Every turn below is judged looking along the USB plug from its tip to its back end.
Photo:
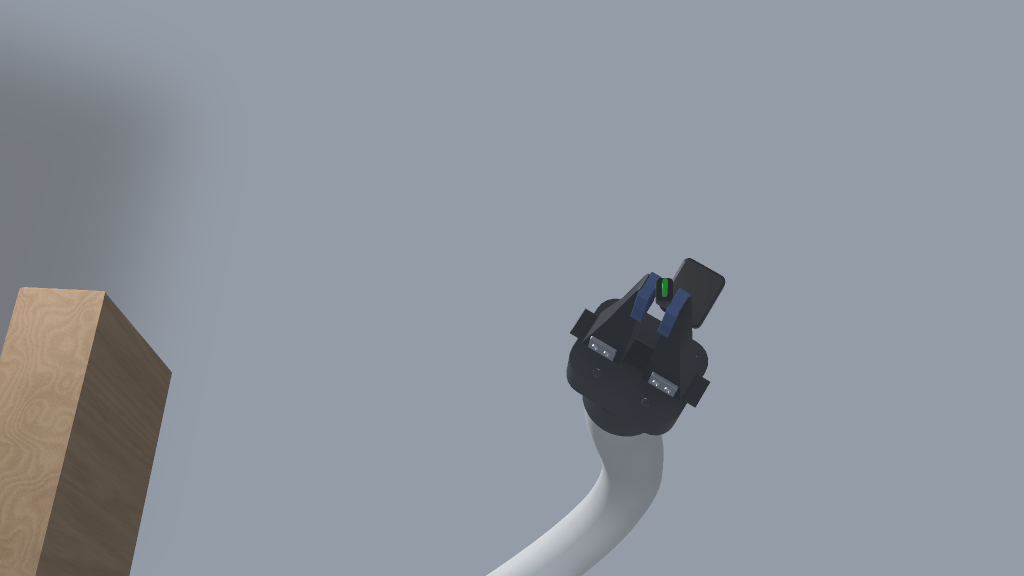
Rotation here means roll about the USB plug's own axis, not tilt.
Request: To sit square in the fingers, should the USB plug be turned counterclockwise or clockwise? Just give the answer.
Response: Clockwise

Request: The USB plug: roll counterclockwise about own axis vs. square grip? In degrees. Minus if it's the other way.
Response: 30
